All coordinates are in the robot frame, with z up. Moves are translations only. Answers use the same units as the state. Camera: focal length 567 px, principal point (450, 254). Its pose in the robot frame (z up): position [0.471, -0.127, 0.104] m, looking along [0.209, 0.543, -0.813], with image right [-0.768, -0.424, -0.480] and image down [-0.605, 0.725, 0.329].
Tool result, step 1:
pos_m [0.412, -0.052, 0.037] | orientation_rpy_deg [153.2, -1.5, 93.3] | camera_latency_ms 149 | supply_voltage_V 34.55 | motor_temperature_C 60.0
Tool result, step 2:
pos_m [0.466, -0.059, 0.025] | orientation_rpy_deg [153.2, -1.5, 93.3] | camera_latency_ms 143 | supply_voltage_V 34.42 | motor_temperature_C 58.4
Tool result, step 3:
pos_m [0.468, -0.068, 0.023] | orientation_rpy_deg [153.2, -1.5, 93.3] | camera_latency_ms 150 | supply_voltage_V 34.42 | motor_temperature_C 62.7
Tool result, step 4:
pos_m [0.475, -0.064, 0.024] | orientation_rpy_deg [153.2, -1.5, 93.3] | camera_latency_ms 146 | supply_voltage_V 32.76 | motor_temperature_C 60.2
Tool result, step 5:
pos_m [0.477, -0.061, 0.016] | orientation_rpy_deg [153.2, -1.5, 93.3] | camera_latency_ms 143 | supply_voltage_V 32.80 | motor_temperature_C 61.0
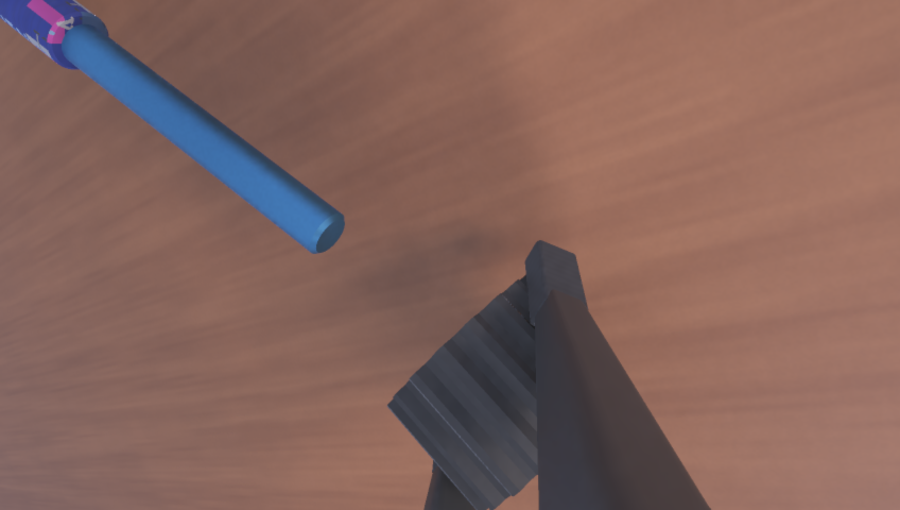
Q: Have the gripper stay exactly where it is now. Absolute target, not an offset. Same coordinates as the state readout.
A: [0.477, -0.061, 0.016]
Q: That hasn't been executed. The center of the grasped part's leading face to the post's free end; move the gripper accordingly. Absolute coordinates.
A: [0.506, -0.063, 0.019]
